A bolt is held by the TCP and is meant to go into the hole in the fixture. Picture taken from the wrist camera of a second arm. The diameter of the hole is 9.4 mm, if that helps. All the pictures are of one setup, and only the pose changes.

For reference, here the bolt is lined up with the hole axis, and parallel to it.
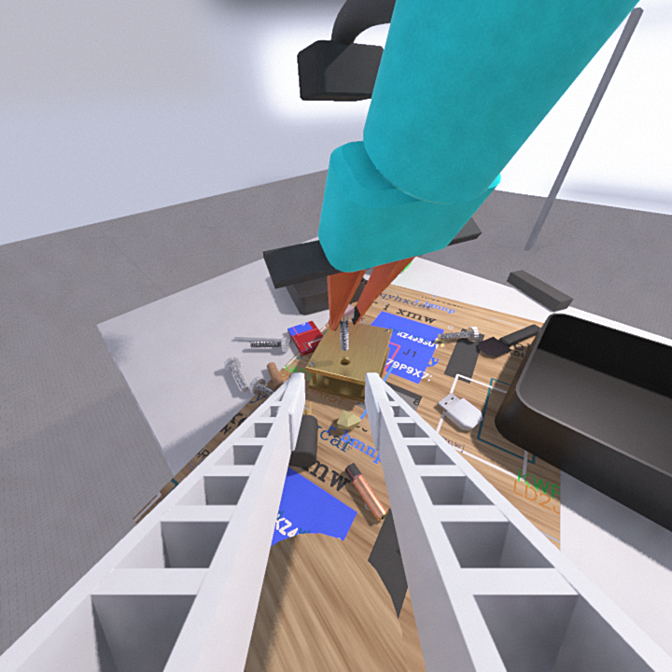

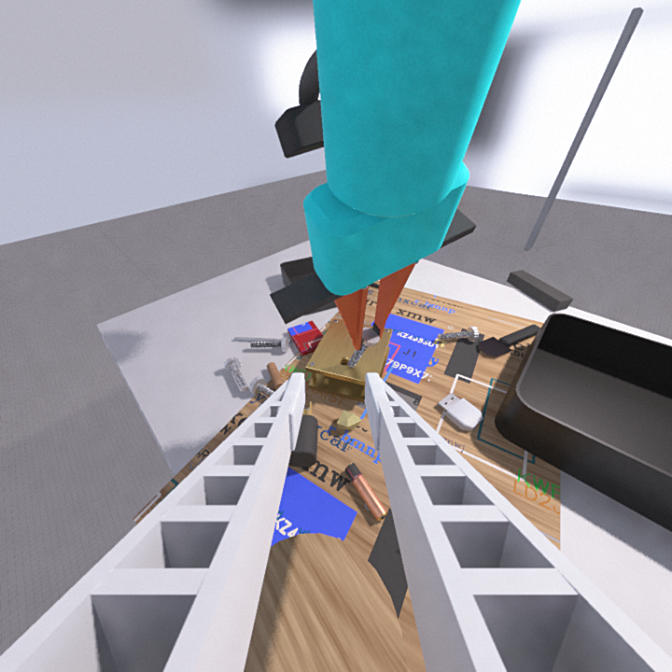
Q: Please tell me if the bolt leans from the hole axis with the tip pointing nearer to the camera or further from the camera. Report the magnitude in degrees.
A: 6.4° further
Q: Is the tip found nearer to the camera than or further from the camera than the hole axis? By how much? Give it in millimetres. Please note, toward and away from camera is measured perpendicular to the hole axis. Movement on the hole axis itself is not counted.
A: 6.2 mm nearer
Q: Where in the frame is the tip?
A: (351, 364)
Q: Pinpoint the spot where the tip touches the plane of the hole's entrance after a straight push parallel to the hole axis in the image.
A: (351, 365)

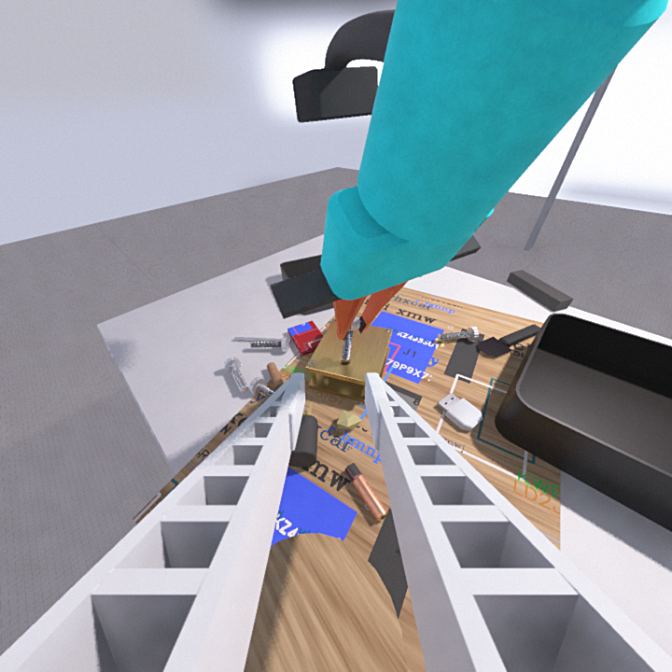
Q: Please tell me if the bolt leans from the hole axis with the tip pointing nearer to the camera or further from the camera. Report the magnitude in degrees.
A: 3.8° nearer
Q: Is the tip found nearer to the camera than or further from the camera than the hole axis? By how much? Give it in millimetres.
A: 2.5 mm nearer
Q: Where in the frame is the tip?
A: (345, 358)
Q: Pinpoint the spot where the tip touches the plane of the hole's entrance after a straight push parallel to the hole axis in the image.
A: (345, 362)

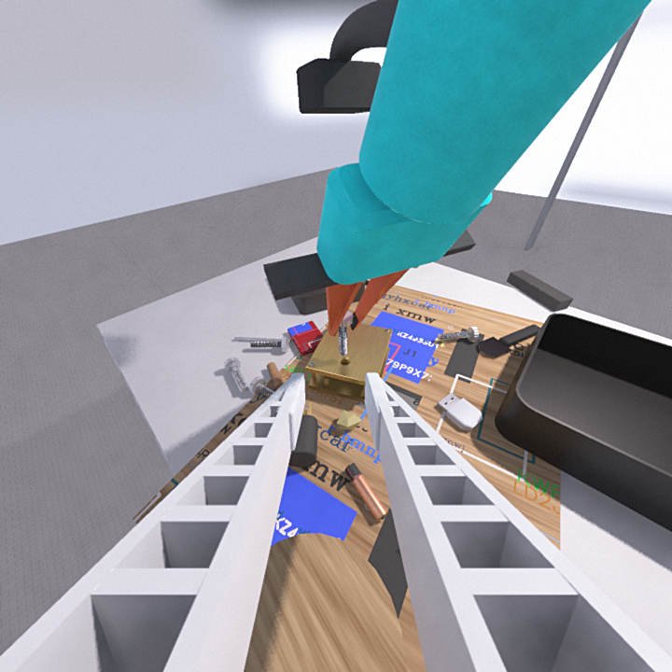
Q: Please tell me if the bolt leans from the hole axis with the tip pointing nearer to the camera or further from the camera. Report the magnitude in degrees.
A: 0.3° further
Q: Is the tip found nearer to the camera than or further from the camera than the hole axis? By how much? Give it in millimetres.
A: 0.4 mm further
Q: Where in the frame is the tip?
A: (343, 353)
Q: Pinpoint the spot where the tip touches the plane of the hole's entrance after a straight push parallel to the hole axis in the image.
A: (343, 360)
